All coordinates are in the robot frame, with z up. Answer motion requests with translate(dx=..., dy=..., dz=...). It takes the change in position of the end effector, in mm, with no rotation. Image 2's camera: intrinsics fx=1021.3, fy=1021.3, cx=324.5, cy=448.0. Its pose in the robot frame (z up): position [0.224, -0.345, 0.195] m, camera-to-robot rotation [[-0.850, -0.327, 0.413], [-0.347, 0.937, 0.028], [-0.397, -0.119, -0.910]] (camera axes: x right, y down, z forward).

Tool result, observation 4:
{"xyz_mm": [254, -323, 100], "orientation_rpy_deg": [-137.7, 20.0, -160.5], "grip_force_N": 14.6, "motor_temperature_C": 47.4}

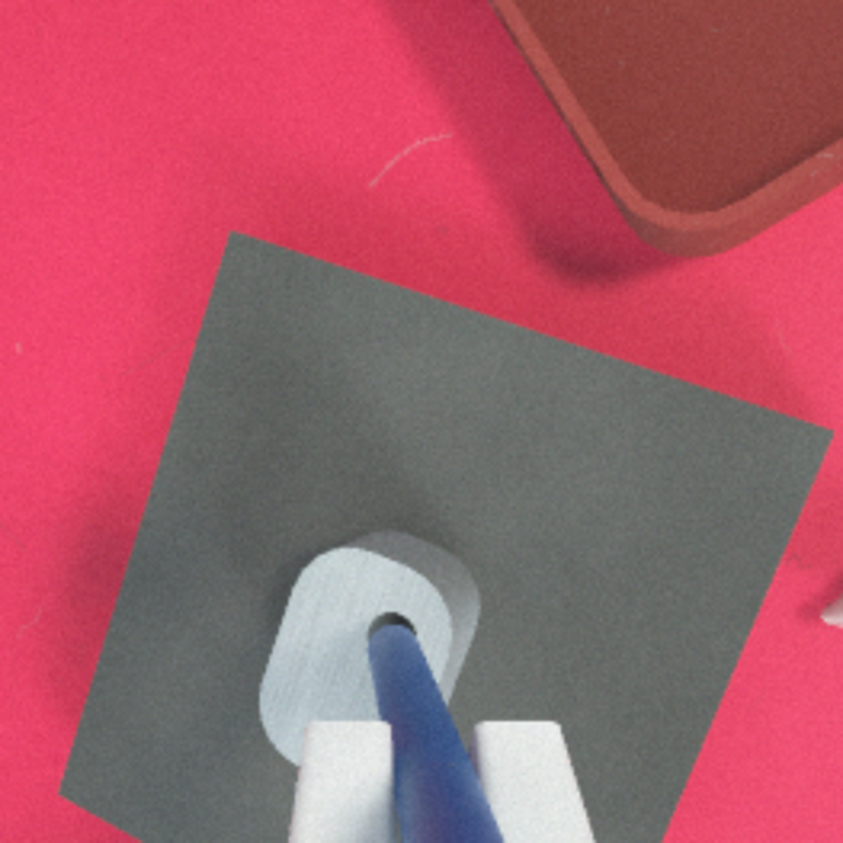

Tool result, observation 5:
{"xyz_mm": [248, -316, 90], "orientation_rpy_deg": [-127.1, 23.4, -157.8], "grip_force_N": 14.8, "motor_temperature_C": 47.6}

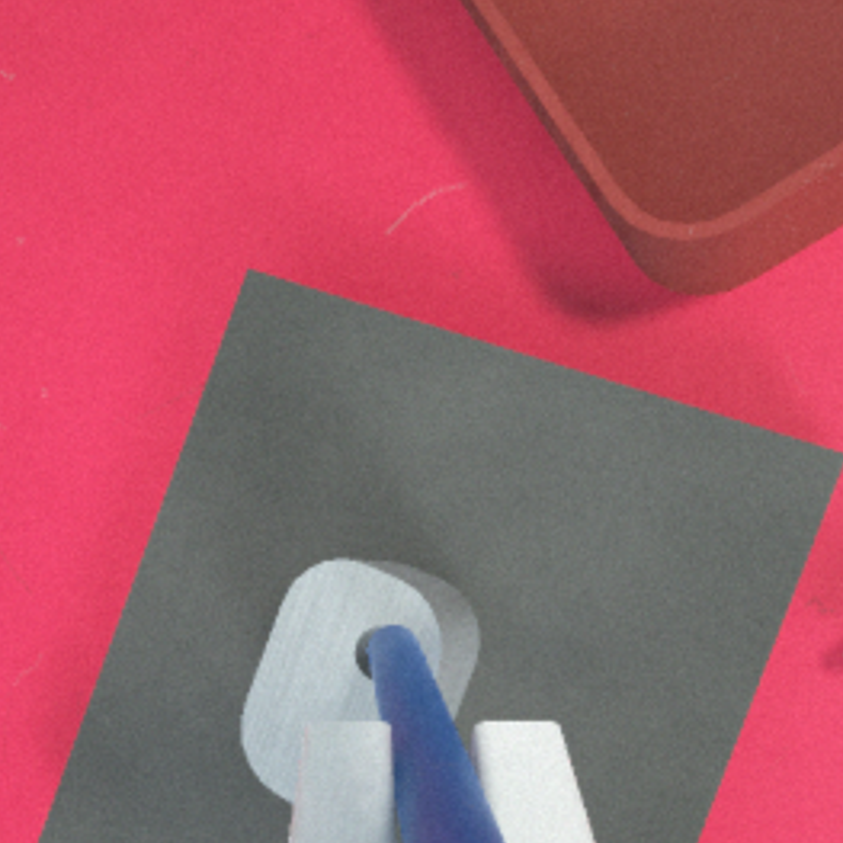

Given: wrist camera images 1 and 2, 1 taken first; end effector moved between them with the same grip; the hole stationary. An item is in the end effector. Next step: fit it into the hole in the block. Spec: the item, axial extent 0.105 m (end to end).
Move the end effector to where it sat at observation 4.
translate(dx=6, dy=-7, dz=10)
